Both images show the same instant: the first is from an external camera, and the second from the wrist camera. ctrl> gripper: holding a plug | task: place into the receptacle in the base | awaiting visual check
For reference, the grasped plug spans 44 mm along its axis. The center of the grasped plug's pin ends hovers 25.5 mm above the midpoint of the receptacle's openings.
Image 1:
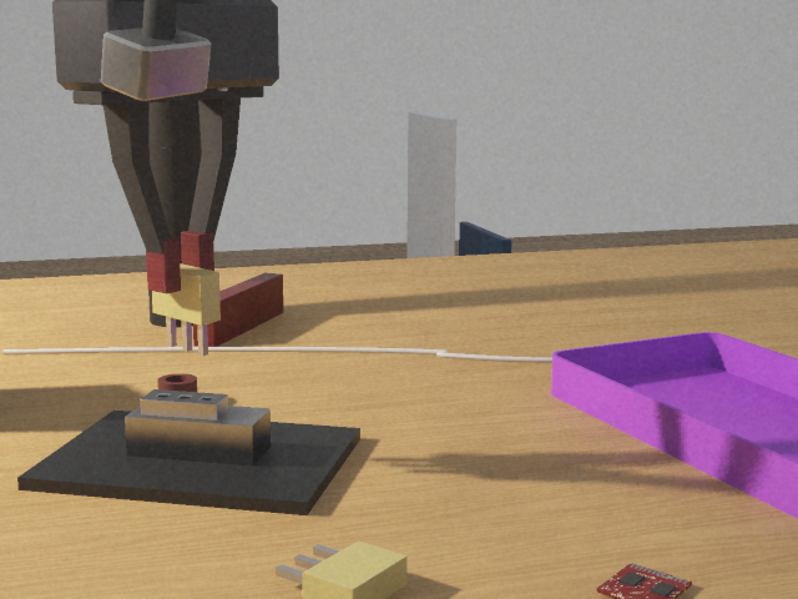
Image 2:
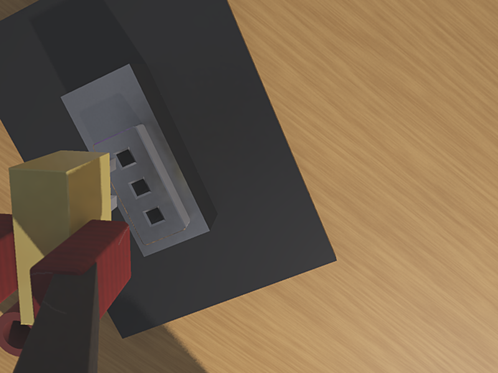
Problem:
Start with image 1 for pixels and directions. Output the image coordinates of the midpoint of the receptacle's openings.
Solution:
(184, 396)

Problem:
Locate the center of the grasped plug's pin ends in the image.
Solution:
(187, 350)

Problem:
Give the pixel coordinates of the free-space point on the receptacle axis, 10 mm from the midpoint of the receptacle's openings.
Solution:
(183, 378)

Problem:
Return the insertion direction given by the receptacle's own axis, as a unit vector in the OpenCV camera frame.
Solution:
[-0.01, 0.98, 0.22]

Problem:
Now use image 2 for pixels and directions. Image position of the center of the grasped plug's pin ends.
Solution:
(111, 200)

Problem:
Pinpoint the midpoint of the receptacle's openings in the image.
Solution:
(139, 188)

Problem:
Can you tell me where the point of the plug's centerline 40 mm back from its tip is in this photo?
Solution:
(50, 245)

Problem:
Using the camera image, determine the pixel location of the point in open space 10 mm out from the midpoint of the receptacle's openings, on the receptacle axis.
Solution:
(130, 195)

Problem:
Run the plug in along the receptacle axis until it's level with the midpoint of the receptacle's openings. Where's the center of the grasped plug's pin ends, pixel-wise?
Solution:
(136, 181)

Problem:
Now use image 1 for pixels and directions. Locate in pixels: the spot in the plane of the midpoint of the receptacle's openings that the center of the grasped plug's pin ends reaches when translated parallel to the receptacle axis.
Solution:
(189, 397)

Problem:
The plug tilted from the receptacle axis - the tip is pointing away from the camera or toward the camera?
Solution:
Away

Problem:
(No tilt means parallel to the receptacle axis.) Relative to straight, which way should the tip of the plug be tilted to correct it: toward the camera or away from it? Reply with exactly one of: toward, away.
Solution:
toward

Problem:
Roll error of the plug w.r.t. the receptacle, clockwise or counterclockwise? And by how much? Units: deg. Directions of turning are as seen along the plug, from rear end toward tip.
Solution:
Clockwise, 26.2°

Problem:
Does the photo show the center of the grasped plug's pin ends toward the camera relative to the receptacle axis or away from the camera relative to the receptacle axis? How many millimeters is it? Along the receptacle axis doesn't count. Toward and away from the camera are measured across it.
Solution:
Toward, 1.2 mm

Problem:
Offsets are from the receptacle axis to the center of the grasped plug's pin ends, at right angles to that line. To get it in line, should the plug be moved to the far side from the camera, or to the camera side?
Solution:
To the far side from the camera, 1.2 mm.

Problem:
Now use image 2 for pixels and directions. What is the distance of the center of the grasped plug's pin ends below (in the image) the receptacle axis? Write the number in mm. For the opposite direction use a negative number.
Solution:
-2.6

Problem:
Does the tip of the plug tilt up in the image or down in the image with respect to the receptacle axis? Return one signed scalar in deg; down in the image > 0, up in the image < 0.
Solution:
1.6

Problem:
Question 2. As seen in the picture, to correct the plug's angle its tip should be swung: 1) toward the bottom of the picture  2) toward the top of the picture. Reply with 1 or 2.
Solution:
2

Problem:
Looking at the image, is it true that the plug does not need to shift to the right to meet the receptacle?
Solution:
No
